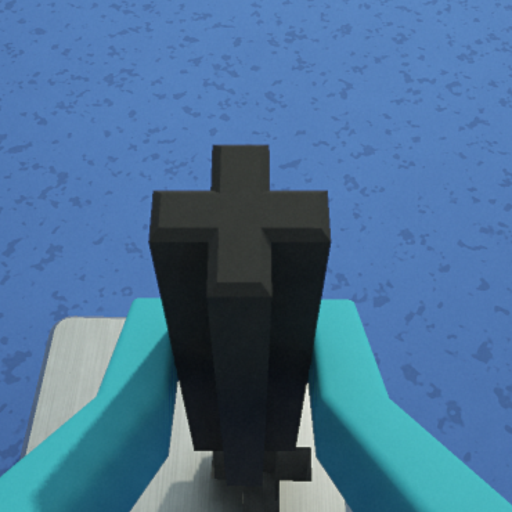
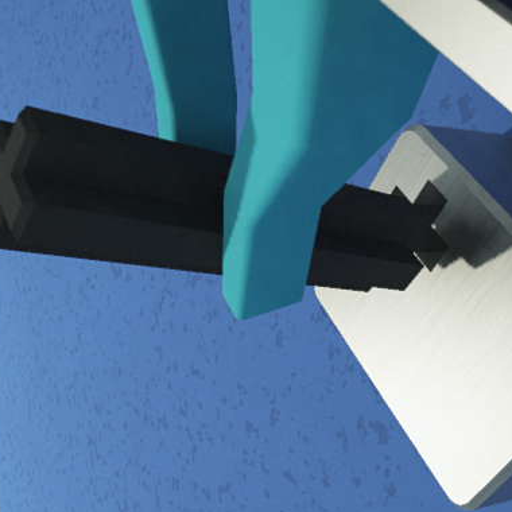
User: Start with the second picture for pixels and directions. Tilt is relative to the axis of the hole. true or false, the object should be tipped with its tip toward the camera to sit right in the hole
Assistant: true

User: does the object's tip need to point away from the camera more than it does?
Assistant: no

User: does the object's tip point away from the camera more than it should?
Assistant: yes

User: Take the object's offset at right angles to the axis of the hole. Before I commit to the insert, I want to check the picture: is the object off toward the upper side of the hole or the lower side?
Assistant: It's off toward the lower side in the picture.

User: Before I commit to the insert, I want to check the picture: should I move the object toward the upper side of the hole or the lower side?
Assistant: Move it toward the upper side in the picture.

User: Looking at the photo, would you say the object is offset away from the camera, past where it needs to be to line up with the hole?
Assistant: No

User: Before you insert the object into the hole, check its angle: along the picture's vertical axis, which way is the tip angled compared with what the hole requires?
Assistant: Down

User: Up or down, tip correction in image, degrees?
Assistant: Up 7°
